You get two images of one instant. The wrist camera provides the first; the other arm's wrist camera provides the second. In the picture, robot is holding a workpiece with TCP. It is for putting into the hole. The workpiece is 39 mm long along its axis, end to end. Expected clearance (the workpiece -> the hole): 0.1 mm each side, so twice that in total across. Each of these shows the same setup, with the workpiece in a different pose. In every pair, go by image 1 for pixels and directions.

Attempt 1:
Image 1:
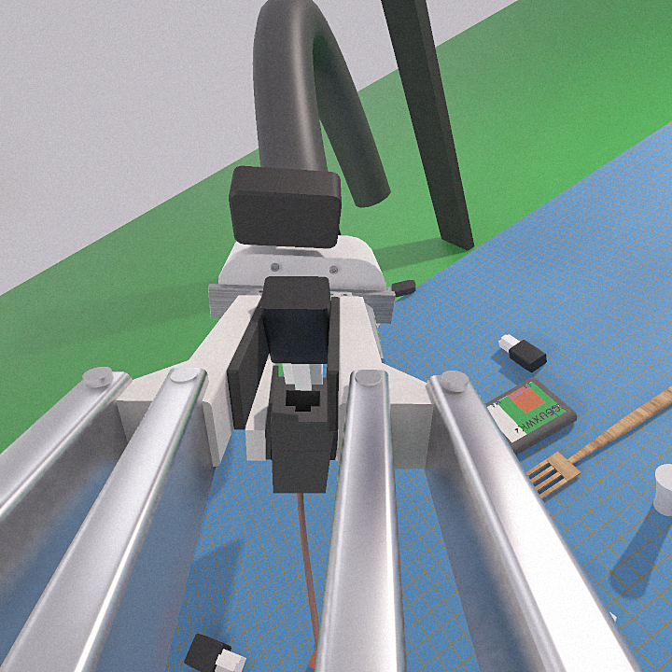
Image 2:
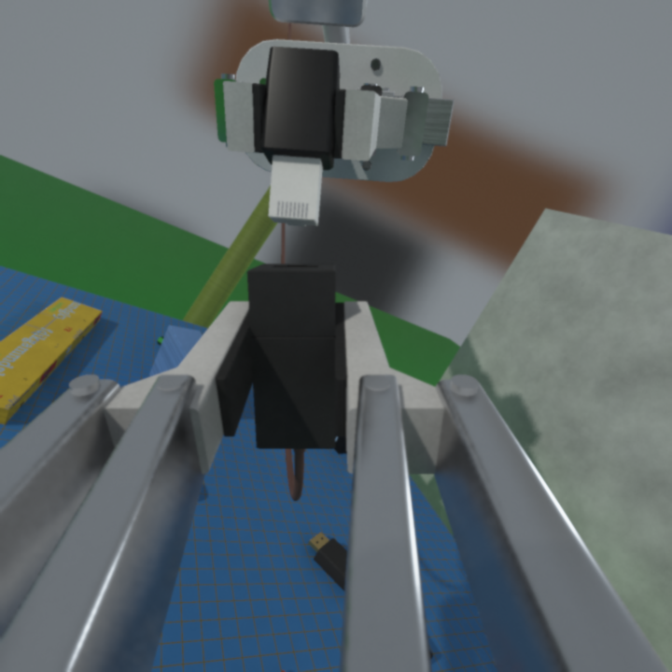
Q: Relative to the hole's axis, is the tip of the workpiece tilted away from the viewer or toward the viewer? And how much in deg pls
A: 10.2 degrees away

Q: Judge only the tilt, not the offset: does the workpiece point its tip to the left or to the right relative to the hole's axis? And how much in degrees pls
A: 4.7 degrees right

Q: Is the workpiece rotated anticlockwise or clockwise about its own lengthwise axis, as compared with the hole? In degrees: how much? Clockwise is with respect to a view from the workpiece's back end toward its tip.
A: 3.0 degrees clockwise
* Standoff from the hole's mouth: 11 mm

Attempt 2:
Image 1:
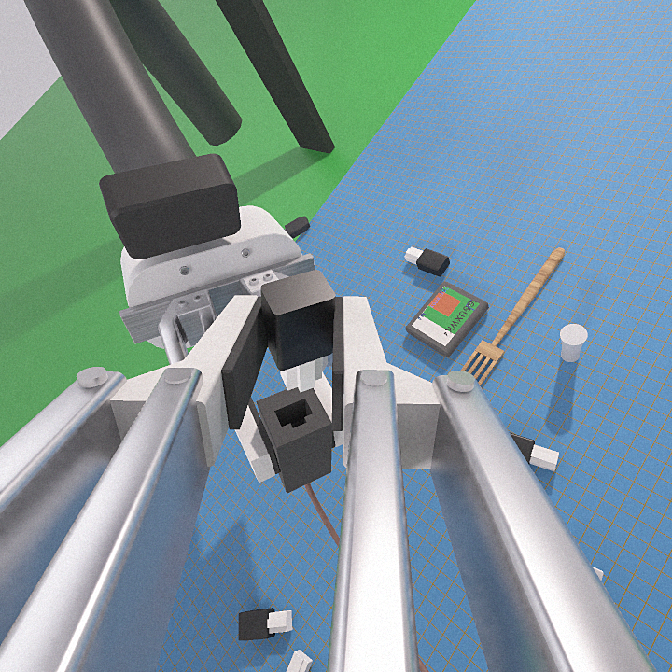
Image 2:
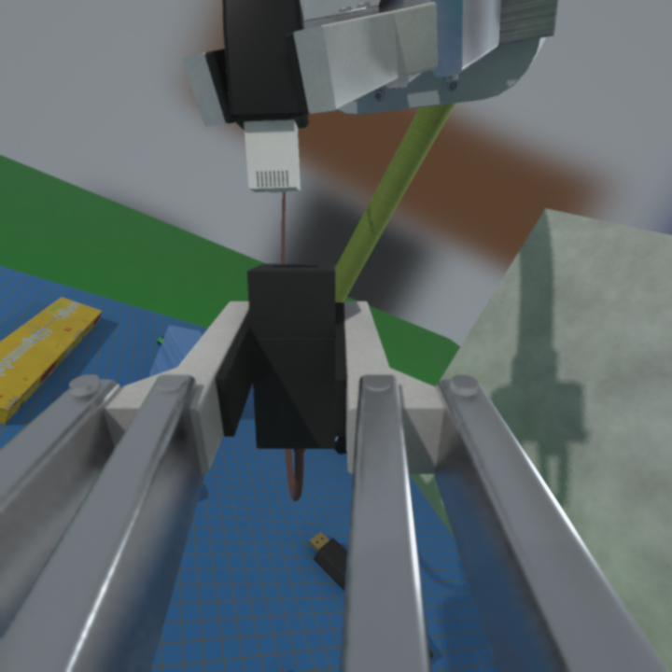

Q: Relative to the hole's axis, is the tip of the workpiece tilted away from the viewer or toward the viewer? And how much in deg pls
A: 0.4 degrees toward

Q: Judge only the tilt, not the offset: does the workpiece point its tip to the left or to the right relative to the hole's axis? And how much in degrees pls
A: 1.5 degrees left

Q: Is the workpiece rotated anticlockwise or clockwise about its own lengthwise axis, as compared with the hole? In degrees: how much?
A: 1.2 degrees clockwise
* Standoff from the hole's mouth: 19 mm

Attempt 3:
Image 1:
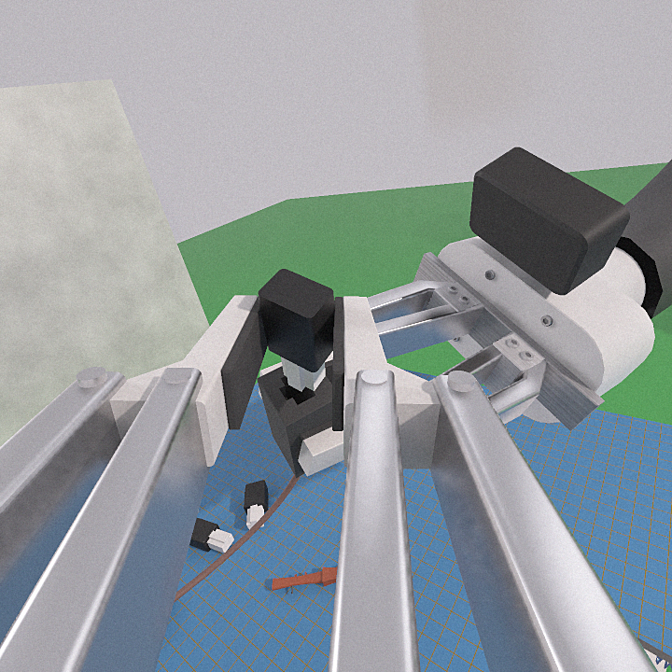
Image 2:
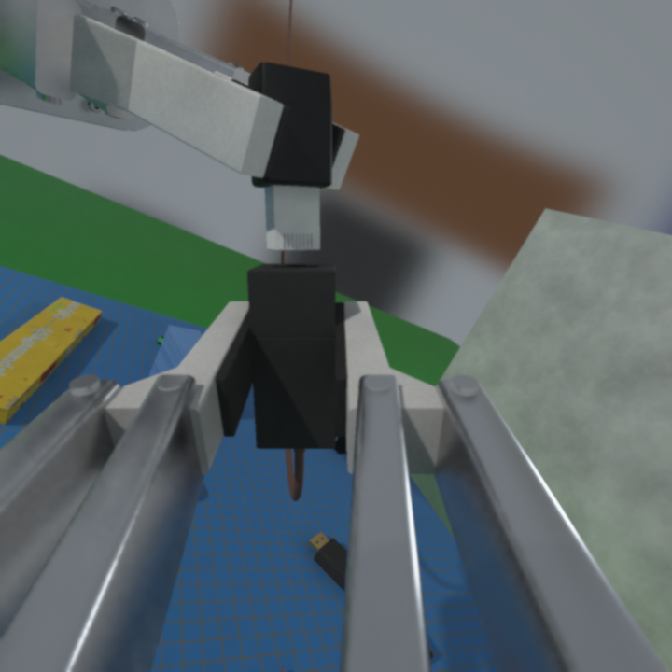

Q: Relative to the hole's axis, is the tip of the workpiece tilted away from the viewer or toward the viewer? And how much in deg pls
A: 0.0 degrees

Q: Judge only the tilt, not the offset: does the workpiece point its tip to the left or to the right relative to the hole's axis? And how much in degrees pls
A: 0.0 degrees

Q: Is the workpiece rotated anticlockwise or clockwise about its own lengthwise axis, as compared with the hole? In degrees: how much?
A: 26.9 degrees anticlockwise
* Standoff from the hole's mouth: 4 mm
